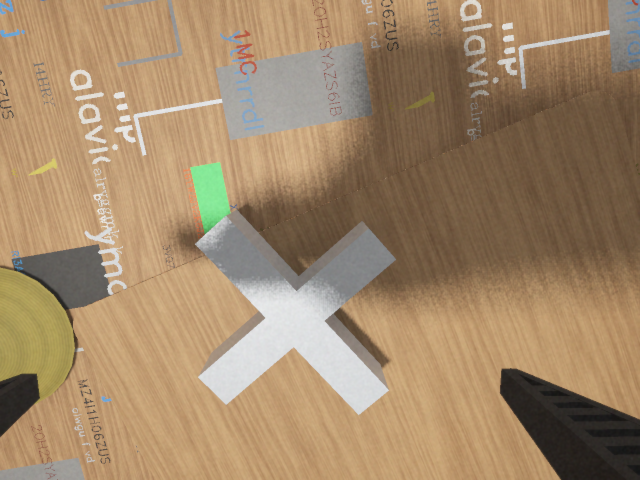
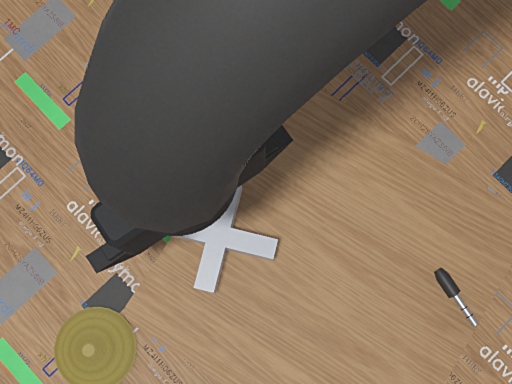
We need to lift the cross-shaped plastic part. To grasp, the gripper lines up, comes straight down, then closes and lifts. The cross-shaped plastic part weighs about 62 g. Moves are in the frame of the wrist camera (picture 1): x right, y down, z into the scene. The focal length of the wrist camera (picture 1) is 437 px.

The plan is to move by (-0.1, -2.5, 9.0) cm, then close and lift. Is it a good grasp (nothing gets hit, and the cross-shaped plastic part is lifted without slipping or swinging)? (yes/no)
yes

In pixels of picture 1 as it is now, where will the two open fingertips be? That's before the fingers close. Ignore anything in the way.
(172, 257) and (412, 256)

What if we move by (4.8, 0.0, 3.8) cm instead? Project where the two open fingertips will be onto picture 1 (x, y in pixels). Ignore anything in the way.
(274, 344) and (604, 341)

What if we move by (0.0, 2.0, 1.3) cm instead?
(72, 446) and (479, 441)
